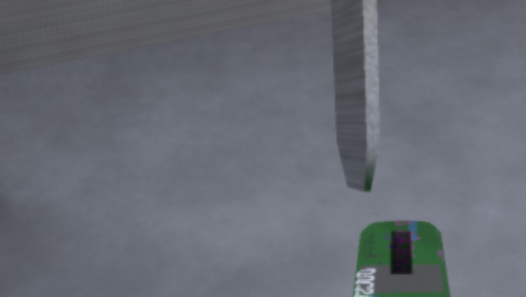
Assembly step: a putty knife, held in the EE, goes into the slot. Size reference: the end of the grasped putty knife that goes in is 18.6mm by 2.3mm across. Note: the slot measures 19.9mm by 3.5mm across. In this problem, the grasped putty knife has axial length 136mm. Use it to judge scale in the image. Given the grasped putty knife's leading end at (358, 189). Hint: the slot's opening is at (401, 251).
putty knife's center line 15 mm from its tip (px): (355, 100)
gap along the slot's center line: 6.3 mm
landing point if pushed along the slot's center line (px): (359, 223)
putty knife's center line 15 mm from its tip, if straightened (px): (354, 102)
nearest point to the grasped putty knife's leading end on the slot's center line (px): (400, 214)
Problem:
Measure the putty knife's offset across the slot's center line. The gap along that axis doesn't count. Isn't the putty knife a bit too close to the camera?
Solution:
No
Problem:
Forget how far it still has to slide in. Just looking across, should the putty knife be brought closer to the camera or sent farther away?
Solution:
closer
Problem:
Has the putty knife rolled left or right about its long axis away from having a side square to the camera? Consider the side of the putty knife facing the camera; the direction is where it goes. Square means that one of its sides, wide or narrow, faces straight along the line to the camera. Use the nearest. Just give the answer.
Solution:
right
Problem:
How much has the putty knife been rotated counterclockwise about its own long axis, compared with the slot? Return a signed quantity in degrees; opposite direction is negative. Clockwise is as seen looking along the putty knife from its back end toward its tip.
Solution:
20
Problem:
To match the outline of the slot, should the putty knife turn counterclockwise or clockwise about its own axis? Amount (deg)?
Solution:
20° clockwise
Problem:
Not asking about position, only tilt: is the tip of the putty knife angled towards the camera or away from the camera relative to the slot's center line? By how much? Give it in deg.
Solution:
11° towards
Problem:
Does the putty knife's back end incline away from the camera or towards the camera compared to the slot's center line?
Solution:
away
